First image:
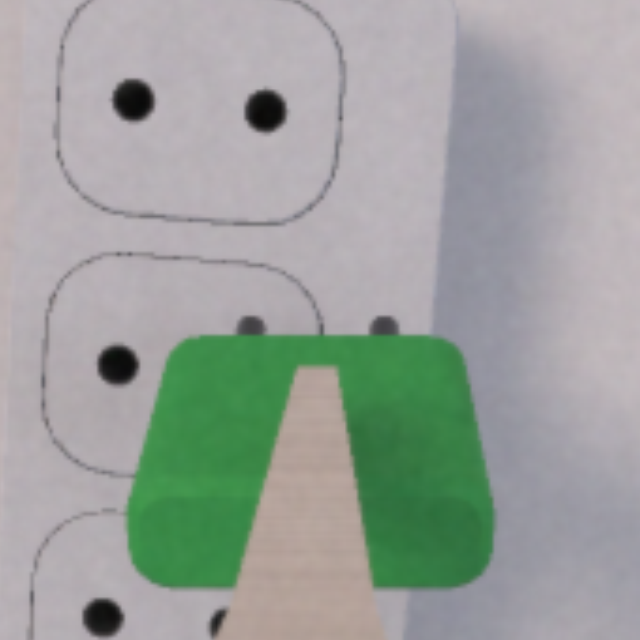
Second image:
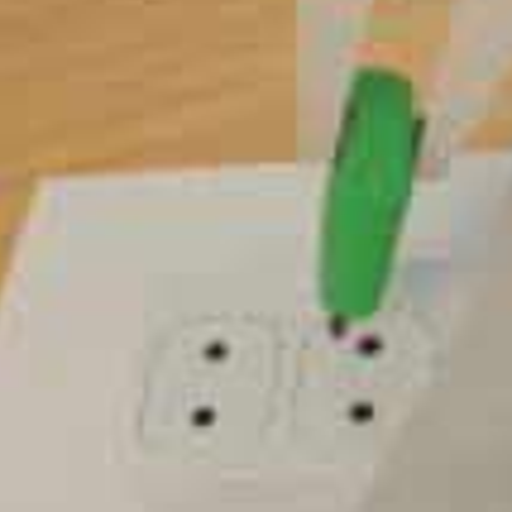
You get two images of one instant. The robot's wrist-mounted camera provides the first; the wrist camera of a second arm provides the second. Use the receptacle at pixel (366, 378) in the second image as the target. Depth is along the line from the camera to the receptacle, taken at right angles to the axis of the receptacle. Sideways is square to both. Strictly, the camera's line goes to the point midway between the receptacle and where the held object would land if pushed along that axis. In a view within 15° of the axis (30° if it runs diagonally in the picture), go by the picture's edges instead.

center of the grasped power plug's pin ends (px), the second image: (337, 301)
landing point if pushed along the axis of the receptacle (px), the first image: (317, 326)
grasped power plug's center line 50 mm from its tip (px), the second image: (374, 154)
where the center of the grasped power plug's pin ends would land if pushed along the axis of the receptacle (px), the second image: (341, 314)
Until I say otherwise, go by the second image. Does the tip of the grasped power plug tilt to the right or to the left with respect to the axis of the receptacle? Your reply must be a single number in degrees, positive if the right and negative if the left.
-19.4
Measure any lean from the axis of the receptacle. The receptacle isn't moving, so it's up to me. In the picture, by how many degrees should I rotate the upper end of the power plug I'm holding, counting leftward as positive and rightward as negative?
19.4°
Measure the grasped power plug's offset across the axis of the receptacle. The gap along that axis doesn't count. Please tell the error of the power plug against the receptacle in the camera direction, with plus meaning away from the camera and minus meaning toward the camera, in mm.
+21 mm
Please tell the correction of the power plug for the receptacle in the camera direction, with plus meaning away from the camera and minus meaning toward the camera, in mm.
-21 mm
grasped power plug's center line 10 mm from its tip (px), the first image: (316, 356)
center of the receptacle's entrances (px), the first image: (182, 370)
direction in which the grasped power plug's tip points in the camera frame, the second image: [-0.29, 0.63, 0.72]
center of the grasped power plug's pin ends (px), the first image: (317, 328)
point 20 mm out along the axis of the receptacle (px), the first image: (167, 381)
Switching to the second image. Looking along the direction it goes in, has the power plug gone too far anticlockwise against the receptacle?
Yes
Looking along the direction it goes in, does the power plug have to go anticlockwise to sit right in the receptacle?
No
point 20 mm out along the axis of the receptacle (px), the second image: (349, 326)
